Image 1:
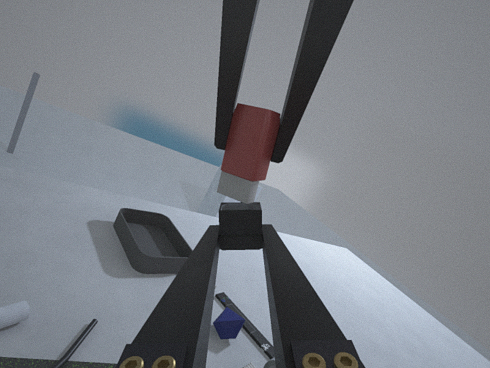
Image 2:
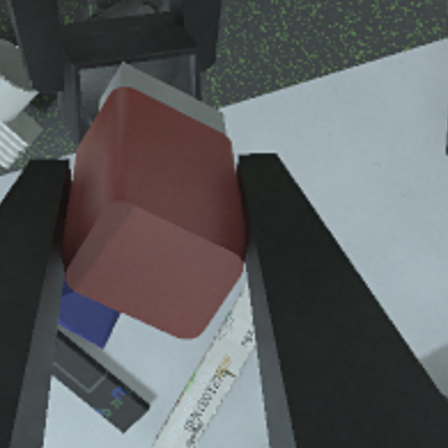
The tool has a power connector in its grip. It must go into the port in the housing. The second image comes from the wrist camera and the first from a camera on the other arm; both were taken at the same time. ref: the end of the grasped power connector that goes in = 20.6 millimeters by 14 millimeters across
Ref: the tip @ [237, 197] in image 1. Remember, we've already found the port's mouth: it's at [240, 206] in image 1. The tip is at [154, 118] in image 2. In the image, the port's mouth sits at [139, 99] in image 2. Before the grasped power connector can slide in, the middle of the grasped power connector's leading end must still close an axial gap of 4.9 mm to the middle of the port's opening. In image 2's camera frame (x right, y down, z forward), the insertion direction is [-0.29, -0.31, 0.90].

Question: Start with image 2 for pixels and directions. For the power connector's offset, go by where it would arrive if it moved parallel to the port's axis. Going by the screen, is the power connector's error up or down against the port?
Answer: The error is down on the screen.
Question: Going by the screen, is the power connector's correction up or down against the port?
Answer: The correction is up on the screen.
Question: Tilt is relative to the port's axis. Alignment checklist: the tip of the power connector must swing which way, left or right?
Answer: left
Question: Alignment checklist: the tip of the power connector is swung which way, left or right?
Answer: right
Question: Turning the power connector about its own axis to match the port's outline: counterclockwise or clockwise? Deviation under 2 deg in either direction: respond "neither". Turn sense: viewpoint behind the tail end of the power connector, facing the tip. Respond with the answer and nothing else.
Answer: Counterclockwise
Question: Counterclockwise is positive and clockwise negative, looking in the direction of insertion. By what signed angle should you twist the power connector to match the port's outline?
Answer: +31°
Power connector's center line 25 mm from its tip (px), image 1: [247, 155]
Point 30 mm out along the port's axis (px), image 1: [239, 154]
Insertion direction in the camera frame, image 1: [0.01, 0.98, 0.20]
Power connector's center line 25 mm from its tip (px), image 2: [154, 182]
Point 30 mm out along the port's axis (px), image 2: [183, 169]
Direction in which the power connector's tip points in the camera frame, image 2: [-0.05, -0.34, 0.94]
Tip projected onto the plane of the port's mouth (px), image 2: [147, 107]
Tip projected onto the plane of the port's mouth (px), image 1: [237, 205]
